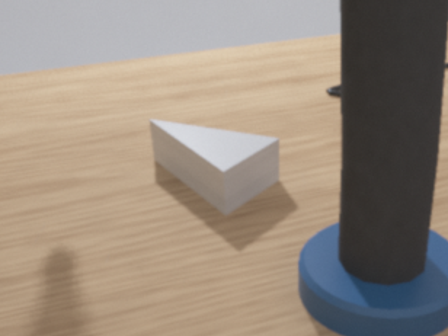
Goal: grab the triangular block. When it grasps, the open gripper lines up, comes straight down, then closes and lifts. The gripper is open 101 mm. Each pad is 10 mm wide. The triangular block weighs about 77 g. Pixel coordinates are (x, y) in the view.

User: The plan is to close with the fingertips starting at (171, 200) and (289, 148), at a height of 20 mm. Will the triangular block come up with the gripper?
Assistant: Yes
